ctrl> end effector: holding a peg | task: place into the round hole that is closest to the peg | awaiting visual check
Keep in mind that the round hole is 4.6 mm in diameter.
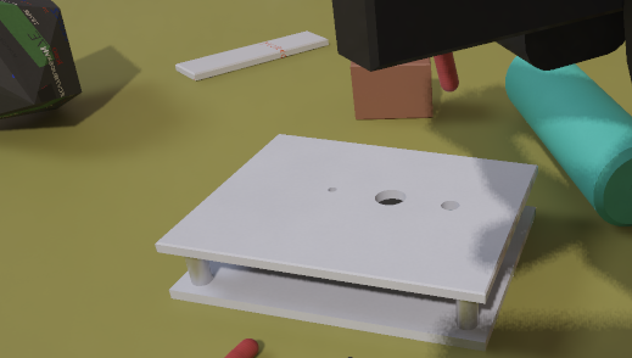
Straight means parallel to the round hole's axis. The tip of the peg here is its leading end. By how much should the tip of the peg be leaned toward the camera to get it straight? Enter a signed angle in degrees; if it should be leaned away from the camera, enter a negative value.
10.4°
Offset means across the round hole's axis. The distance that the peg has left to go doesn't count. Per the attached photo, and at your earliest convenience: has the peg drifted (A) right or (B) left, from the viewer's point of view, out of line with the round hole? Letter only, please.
A
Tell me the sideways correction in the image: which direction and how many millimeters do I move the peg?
Left, 0.9 mm
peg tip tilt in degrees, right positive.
10.7
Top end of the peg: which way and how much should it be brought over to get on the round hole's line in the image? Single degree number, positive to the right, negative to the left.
10.7°
